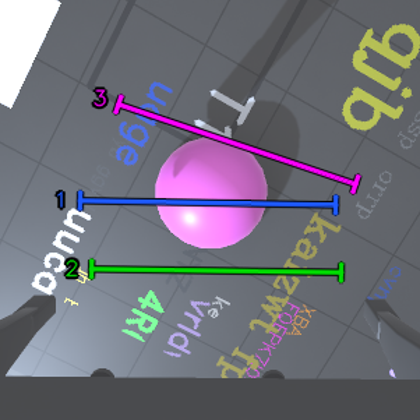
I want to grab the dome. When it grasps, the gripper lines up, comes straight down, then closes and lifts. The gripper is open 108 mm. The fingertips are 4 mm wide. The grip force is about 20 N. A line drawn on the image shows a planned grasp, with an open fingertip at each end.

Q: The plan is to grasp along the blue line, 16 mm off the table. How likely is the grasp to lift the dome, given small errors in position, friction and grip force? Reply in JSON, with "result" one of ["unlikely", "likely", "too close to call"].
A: {"result": "unlikely"}
